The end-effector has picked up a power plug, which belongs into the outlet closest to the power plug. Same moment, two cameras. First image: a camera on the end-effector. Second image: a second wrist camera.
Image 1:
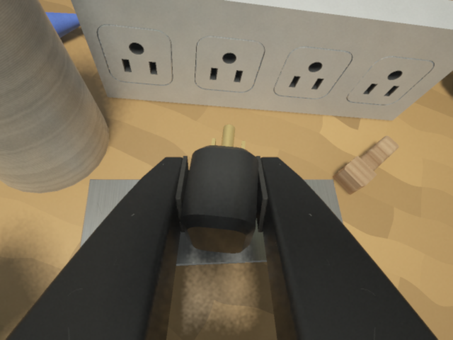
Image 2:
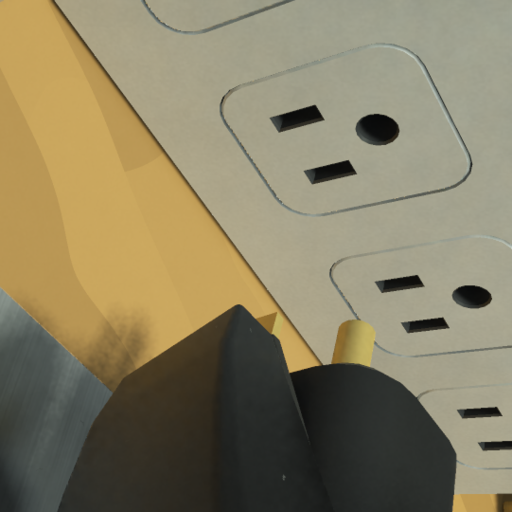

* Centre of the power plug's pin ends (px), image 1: (229, 136)
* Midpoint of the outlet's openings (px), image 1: (227, 67)
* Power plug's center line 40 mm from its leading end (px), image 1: (218, 228)
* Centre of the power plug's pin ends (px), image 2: (318, 340)
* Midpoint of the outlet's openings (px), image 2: (342, 138)
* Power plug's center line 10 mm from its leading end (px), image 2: (306, 395)
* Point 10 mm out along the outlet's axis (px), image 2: (332, 182)
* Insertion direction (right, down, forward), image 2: [0.32, -0.76, 0.56]
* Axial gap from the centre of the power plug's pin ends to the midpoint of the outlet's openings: 41.8 mm
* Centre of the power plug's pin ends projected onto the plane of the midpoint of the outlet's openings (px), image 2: (364, 131)
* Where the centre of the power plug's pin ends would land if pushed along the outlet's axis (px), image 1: (228, 61)
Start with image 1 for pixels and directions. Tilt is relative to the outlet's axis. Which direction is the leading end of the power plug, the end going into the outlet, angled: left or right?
right
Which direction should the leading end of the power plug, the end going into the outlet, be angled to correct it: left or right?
left
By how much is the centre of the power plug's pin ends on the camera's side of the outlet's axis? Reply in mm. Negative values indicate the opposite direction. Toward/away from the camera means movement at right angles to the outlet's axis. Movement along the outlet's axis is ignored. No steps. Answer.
3.8
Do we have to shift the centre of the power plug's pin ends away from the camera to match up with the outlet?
Yes
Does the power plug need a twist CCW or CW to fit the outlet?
It needs a 7° twist CW.
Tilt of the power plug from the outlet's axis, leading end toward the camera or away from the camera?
Away
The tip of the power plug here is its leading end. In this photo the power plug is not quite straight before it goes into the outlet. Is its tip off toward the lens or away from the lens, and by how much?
Away from the lens, 5°
